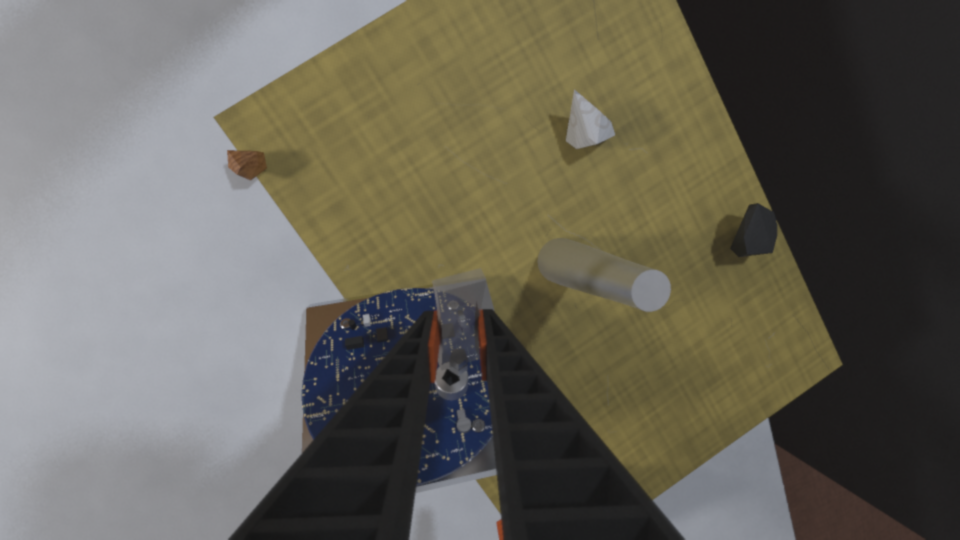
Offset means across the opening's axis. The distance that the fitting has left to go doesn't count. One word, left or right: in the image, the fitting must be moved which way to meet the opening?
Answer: left

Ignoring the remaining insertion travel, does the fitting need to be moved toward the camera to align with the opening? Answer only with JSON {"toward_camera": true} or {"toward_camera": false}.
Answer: {"toward_camera": true}

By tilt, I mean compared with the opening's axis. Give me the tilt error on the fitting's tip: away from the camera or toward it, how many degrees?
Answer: Toward the camera, 3°

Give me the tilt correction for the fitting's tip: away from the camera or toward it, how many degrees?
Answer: Away from the camera, 3°

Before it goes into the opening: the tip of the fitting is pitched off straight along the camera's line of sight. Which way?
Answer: Toward the lens

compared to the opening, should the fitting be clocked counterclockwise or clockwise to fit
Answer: clockwise

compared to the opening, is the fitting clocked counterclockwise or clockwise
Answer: counterclockwise

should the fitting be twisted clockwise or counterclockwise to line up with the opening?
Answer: clockwise
